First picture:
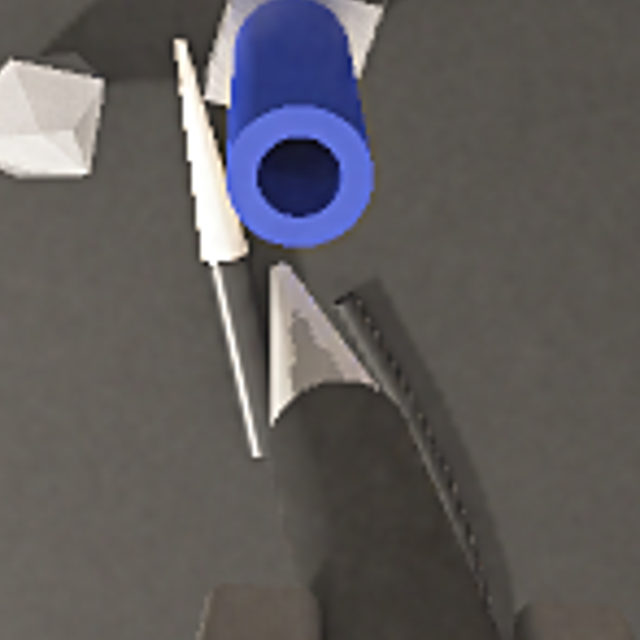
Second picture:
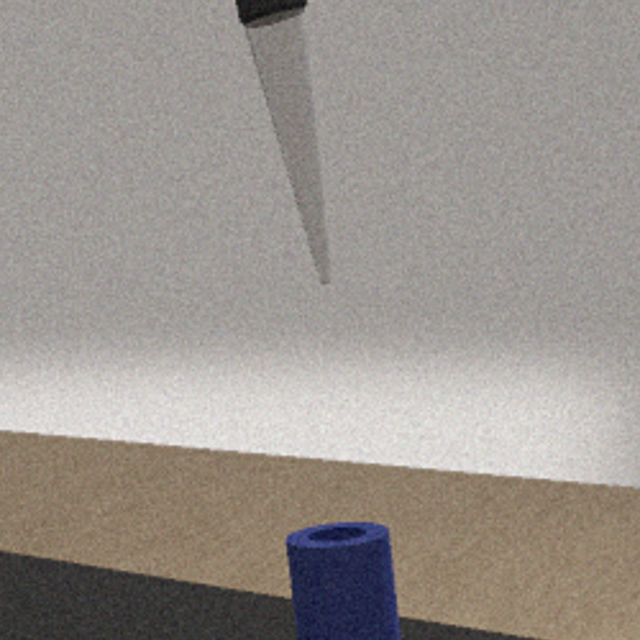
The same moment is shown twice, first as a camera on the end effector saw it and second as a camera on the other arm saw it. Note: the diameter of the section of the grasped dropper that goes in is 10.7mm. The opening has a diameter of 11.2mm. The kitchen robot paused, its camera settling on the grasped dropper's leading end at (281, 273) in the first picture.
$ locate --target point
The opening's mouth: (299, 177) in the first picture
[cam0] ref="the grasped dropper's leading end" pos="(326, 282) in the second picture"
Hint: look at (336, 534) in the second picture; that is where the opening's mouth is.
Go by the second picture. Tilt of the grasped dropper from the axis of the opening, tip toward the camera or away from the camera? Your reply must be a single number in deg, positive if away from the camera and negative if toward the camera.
4

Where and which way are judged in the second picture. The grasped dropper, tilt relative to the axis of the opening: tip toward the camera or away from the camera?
away

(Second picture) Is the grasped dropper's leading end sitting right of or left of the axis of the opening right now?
right

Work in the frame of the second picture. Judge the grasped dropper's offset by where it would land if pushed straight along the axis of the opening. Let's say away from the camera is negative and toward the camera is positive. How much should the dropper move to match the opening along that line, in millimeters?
-4.1 mm

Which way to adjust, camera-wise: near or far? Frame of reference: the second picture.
Far.
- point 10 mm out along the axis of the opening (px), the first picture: (300, 201)
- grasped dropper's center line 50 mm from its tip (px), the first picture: (344, 462)
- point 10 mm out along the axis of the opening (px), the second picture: (330, 482)
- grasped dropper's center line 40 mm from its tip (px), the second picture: (282, 55)
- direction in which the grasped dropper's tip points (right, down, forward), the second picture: [0.23, 0.95, 0.19]
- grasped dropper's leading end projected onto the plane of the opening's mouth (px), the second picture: (355, 537)
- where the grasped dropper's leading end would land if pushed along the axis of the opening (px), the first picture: (278, 144)

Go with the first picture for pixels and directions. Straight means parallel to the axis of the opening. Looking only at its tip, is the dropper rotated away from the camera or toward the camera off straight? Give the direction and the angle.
Away from the camera, 3°

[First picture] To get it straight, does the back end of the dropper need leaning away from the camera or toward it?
Away from the camera

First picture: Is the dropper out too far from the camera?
No

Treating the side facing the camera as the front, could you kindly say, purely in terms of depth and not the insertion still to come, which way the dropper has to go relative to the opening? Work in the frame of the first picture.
Toward the back
